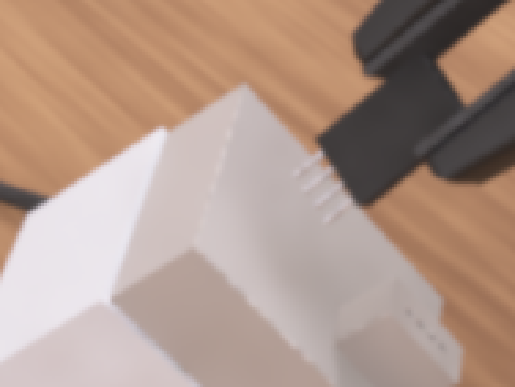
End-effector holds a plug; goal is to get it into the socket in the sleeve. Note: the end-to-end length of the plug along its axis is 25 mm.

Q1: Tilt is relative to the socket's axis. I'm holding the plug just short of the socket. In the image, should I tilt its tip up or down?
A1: Up

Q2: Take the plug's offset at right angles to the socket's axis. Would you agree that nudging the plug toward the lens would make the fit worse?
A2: Yes

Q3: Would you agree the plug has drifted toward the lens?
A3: Yes

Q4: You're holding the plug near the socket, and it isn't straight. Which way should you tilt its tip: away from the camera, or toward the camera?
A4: away

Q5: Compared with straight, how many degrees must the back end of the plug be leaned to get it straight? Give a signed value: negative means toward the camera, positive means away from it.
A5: -4.5°

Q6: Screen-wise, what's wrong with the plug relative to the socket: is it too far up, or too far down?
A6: It's too far up on the screen.

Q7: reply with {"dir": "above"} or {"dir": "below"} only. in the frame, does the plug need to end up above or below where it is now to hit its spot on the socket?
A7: {"dir": "below"}

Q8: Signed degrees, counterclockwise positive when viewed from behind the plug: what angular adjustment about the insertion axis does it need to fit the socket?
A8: +38.7

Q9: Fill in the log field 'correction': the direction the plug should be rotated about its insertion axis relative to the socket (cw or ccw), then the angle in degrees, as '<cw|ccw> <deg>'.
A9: ccw 38.7

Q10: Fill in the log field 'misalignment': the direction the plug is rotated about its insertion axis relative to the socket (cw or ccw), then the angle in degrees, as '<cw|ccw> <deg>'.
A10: cw 38.7
